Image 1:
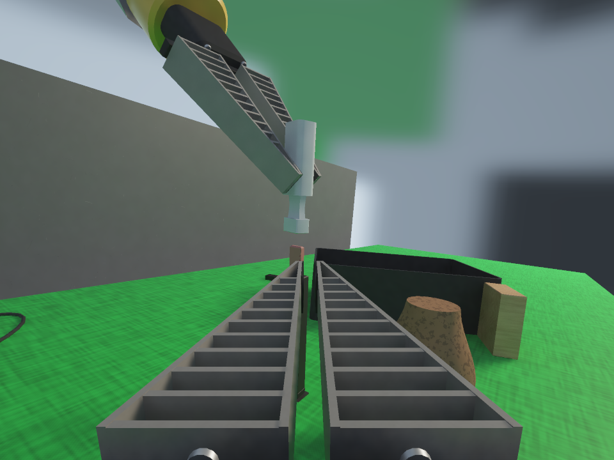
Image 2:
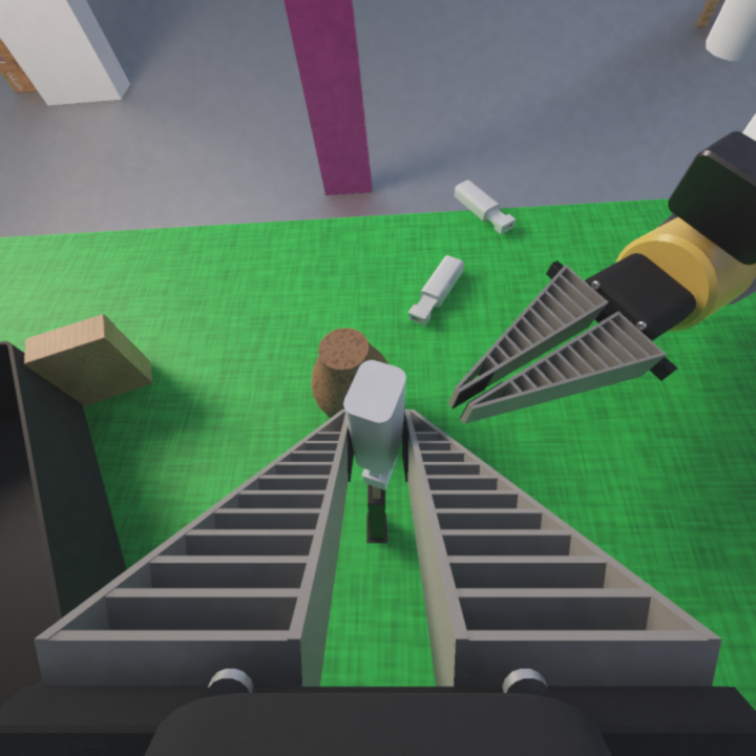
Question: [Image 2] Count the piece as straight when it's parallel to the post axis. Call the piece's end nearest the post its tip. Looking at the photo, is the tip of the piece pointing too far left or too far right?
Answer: It's pointing too far right.
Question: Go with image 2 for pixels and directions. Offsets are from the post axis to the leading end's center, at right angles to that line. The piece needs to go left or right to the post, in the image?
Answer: Left
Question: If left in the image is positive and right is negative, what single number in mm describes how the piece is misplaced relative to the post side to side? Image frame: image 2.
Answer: -1.9 mm
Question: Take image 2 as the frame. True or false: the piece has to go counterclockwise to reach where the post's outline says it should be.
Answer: True.
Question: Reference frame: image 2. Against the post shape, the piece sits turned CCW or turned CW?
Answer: CW
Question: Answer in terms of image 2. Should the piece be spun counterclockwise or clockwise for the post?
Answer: Counterclockwise
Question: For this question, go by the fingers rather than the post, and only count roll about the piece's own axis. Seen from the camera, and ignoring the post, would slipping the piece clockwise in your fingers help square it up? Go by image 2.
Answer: No
